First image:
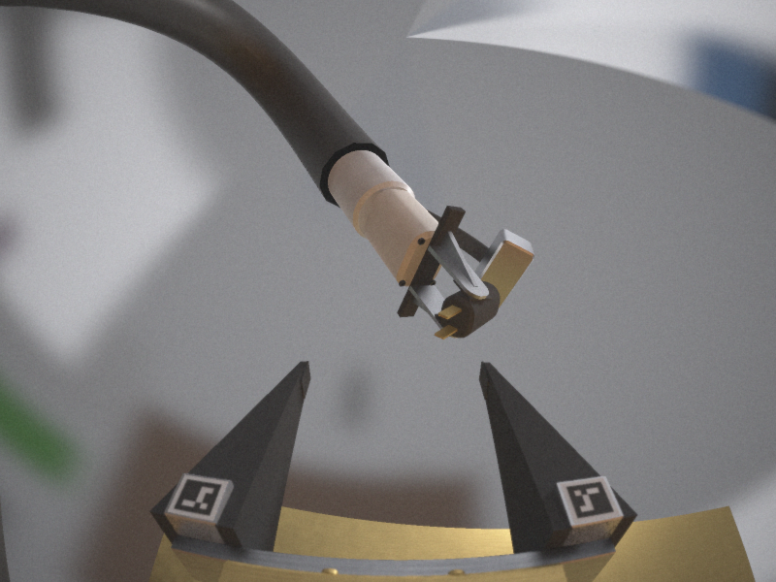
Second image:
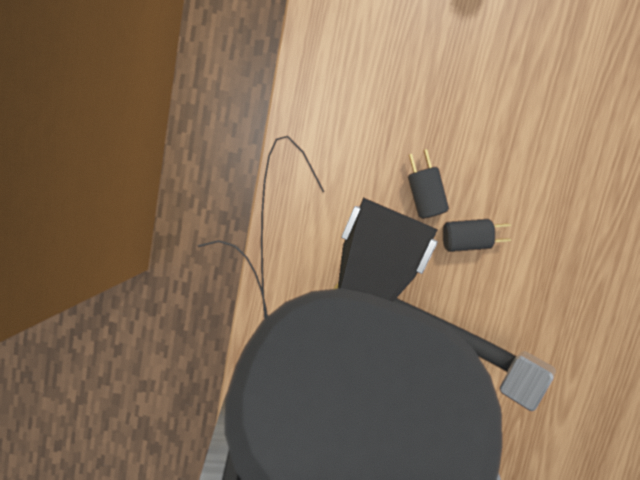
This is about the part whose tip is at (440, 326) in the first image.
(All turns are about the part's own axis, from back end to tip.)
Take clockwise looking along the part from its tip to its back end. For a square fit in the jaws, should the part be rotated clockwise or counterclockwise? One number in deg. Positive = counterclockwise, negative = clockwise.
-18
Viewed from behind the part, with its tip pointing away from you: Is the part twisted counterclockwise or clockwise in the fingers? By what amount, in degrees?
18° clockwise
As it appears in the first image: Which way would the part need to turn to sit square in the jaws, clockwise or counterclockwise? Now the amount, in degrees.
18° clockwise
